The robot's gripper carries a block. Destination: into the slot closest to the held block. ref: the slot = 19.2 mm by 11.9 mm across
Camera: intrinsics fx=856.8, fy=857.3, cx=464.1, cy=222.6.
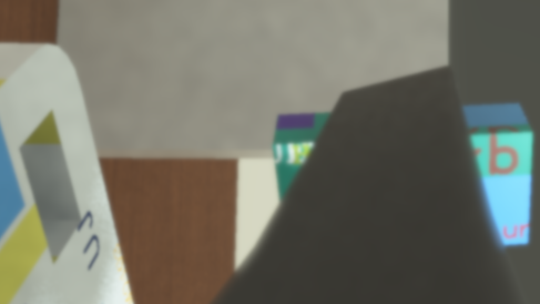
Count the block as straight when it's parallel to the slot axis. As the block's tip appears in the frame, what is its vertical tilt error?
Tip tilted down
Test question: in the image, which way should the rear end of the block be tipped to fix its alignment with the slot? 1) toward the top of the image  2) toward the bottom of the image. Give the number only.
2
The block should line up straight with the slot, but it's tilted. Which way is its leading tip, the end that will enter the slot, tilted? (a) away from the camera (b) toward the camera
b
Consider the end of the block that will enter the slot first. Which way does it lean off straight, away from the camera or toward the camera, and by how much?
Toward the camera, 4°
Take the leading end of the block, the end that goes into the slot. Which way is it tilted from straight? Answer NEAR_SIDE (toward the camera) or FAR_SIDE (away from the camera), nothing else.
NEAR_SIDE
